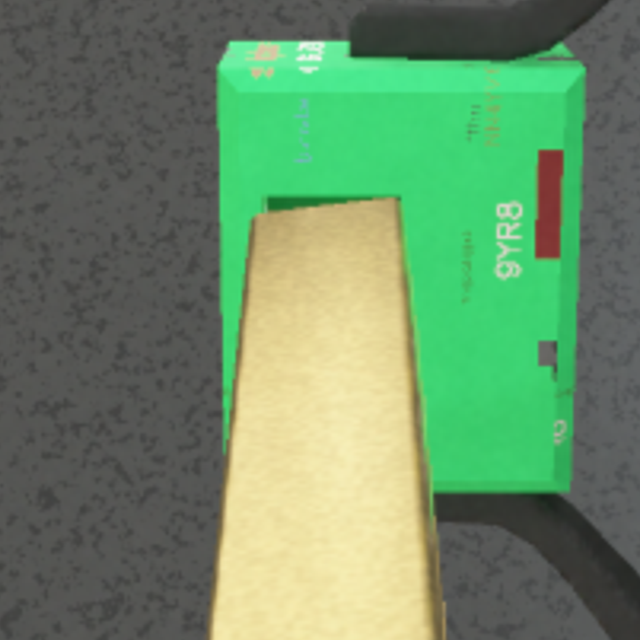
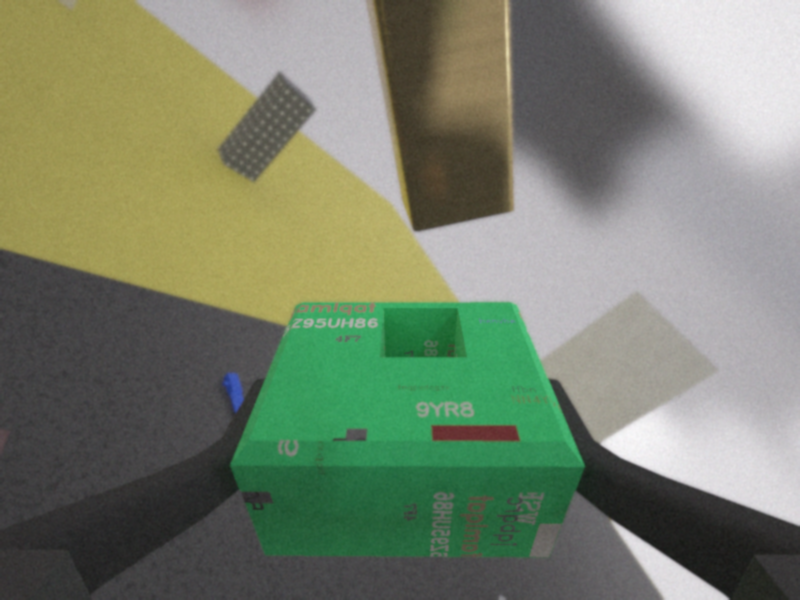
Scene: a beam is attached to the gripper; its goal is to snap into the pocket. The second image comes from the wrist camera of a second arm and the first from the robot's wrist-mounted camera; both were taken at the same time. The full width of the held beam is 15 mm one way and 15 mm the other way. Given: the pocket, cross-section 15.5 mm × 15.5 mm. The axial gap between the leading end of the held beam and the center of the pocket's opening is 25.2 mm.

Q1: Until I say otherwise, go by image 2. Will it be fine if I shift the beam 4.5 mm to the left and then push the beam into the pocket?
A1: Not yet. Swing the beam's back end 10° to the right, pivoting on its tip. Twist it 7° clockwise, as seen from its back end. Then make that move, and slide it straight in.
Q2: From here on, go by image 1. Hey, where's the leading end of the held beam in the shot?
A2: (334, 276)
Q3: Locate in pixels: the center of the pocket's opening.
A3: (331, 265)
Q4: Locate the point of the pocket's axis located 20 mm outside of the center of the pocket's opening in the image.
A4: (331, 308)
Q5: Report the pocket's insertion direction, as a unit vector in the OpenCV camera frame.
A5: [0.00, -0.28, 0.96]
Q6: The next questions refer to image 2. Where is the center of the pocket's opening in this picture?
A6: (421, 330)
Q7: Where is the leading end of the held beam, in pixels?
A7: (453, 204)
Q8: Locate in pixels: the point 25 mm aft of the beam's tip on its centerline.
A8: (432, 13)
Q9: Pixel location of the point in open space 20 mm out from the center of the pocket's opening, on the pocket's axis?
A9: (424, 234)
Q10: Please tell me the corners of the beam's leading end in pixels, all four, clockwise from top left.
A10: (401, 199), (485, 181), (516, 211), (413, 233)
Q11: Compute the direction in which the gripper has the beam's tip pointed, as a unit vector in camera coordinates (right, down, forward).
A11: [0.18, 0.82, 0.54]
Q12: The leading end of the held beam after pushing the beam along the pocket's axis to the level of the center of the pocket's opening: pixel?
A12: (445, 331)
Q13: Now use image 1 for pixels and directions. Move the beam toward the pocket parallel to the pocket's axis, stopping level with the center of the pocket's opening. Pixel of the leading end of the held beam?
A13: (335, 225)
